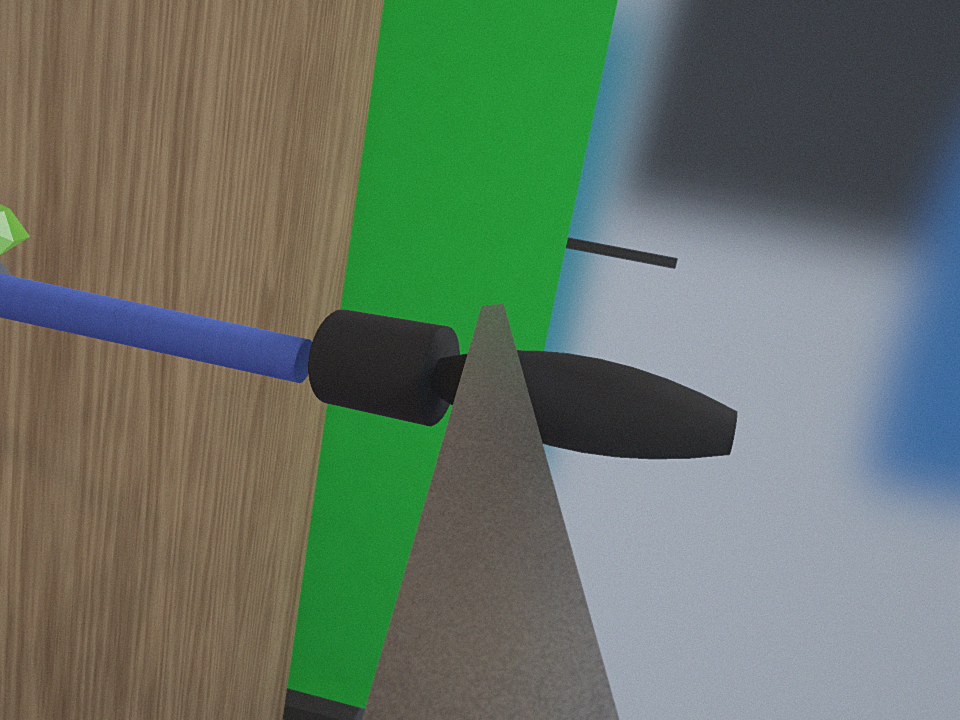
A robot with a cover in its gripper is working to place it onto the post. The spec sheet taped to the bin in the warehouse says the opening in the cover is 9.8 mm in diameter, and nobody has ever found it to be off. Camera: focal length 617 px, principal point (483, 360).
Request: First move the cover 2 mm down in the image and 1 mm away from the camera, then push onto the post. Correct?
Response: No. Tilt the cover's back end 14 degrees away from the camera, pivoting on its leading end. Then make that move, and push it straight on.
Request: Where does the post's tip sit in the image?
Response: (304, 361)
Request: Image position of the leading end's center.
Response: (336, 356)
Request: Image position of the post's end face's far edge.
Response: (312, 362)
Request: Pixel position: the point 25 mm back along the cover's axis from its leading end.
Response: (451, 378)
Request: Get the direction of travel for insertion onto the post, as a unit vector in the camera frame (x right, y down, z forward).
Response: [-0.97, -0.20, 0.09]
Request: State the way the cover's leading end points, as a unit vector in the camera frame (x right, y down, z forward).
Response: [-0.93, -0.17, 0.32]
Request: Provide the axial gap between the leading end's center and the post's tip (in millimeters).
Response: 6
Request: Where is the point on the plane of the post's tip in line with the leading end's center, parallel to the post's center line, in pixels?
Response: (305, 349)
